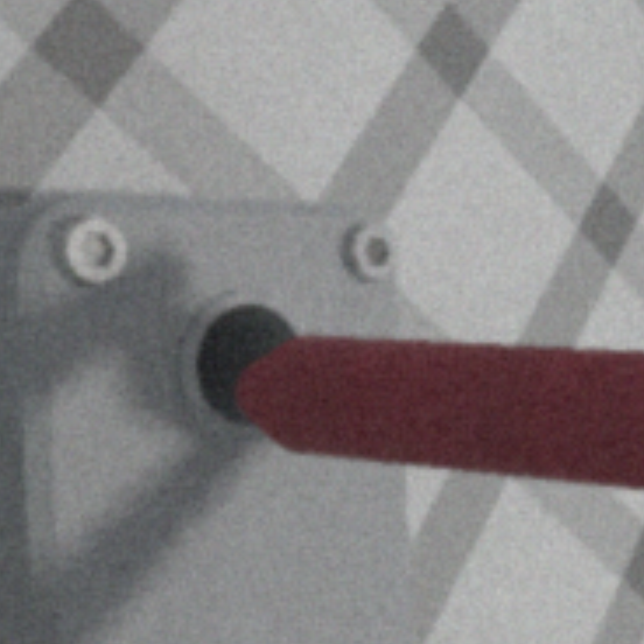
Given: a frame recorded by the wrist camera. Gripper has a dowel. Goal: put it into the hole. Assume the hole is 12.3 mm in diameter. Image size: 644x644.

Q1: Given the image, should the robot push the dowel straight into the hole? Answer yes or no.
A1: No. Swing the dowel's back end 4 degrees toward the top of the picture and 3 degrees toward the viewer, pivoting on its leading end. Shift the dowel 2.5 mm toward the top of the picture and 2.2 mm away from the viewer. Then slide it straight in.
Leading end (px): [260, 390]
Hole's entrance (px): [251, 365]
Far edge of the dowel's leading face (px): [284, 389]
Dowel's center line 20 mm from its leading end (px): [406, 401]
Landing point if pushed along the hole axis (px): [232, 391]
